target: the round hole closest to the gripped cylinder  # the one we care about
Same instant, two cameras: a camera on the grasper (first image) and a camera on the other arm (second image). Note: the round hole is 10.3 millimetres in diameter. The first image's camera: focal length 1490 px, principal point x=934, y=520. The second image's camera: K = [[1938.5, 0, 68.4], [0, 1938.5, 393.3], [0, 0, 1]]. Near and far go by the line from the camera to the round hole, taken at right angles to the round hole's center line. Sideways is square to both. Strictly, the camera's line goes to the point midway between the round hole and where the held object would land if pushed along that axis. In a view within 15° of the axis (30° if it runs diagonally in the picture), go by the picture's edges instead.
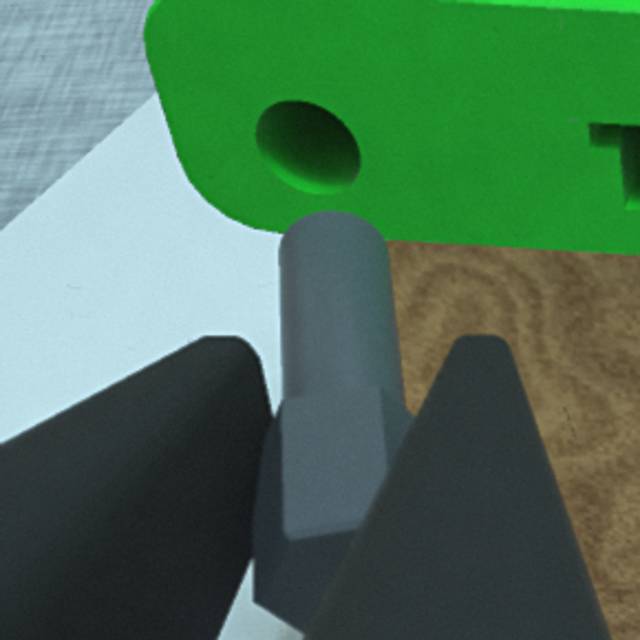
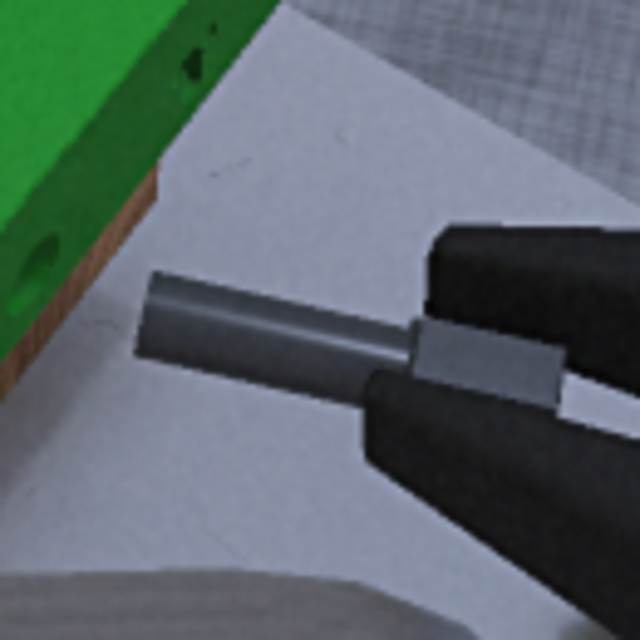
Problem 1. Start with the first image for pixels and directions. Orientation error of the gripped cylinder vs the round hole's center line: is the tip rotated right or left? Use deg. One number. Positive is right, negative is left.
-17
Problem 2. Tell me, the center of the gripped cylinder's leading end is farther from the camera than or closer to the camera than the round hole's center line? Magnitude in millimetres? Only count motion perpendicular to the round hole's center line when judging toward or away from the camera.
0.8 mm farther
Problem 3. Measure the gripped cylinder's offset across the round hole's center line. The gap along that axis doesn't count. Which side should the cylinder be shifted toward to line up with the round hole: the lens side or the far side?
the lens side
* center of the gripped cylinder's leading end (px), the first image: x=334, y=255
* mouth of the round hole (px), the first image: x=308, y=148
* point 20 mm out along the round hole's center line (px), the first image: x=229, y=252
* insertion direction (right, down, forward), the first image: [0.04, -0.65, 0.75]
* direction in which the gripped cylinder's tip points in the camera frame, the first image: [-0.31, -0.67, 0.67]
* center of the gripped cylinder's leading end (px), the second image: x=143, y=313
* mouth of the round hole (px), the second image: x=33, y=275
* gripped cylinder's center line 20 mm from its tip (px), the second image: x=318, y=353
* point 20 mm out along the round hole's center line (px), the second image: x=188, y=363
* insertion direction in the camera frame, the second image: [-0.83, -0.49, 0.26]
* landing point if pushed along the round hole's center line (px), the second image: x=60, y=266
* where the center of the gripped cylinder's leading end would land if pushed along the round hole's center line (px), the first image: x=371, y=199
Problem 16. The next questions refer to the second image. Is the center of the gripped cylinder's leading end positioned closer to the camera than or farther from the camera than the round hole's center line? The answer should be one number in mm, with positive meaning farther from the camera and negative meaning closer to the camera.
7.1
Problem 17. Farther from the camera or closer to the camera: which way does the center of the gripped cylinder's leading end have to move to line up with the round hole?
closer
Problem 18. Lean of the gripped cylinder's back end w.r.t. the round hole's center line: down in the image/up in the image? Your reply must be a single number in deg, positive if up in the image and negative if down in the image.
17
